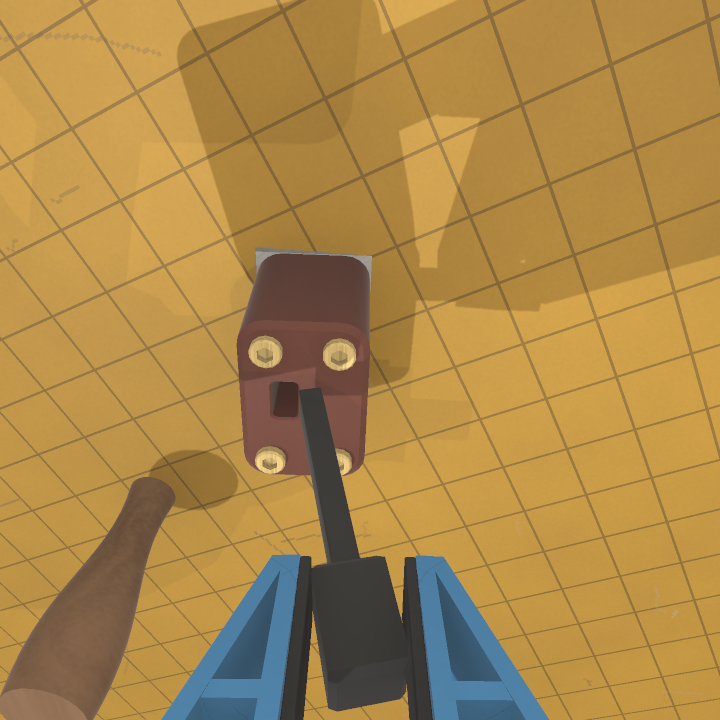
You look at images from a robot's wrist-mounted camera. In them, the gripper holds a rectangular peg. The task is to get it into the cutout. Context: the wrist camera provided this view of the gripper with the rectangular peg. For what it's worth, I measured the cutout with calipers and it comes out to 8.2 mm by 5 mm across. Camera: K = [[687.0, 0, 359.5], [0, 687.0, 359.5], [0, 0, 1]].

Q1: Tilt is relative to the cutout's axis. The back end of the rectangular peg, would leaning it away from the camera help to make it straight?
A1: No

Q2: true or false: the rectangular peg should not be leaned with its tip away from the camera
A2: false

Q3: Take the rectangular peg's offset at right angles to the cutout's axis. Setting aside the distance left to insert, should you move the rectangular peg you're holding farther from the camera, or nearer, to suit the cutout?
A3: Farther

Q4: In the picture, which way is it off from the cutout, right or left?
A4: right

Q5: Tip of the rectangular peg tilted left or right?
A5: Left

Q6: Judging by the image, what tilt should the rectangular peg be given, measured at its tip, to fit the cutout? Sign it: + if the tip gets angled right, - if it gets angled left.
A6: 13.1°
